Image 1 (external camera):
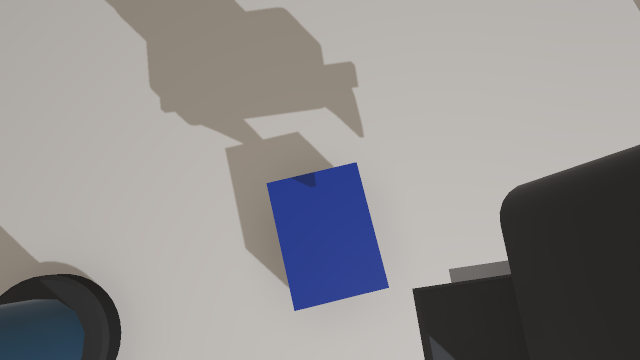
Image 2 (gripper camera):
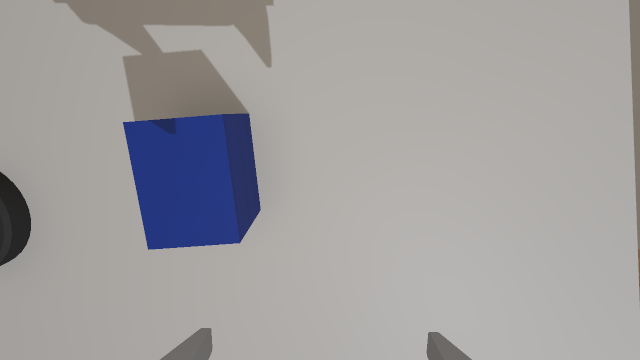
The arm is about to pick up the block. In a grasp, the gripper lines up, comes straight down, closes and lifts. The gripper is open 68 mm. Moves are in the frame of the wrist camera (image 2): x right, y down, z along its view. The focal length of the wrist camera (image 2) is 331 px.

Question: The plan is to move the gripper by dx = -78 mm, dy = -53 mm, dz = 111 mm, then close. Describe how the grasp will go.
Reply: It's held firmly, and lifts cleanly.

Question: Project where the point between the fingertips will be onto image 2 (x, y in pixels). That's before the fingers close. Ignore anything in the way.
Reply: (199, 175)

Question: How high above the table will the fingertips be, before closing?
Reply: 41 mm
